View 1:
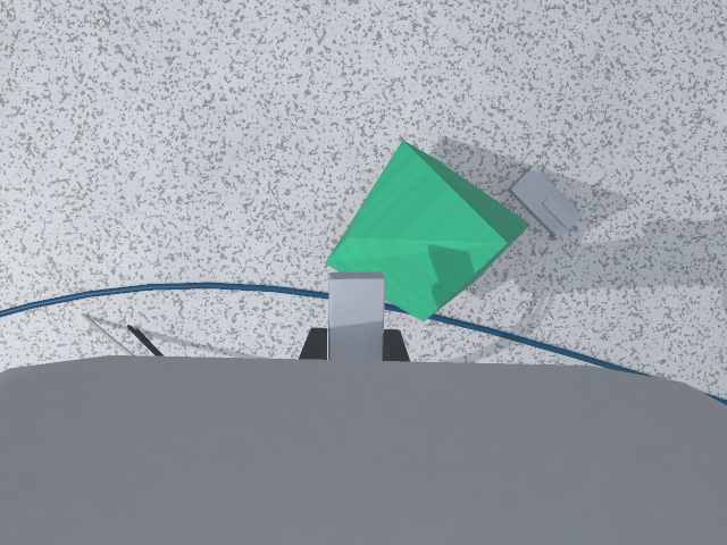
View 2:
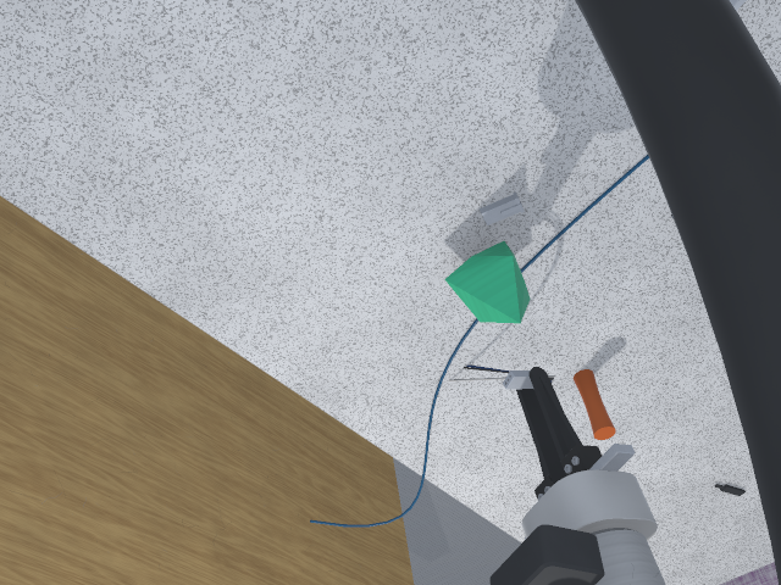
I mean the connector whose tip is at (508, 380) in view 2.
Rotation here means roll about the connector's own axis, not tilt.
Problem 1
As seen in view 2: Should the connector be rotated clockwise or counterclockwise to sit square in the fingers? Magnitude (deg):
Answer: clockwise, 6 deg
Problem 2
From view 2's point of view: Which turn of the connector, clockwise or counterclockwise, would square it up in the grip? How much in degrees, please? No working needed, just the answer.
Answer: clockwise, 6 deg
